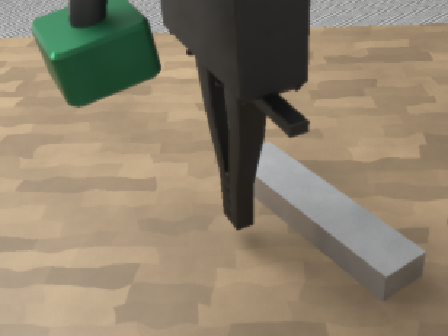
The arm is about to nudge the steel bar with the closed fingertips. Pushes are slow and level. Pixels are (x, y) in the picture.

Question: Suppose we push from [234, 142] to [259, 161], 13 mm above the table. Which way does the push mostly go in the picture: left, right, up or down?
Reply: right

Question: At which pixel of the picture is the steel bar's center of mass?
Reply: [318, 211]

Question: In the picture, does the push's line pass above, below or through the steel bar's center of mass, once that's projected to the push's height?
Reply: Through it

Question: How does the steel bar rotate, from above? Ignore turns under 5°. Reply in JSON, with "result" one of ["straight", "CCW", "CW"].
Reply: {"result": "straight"}
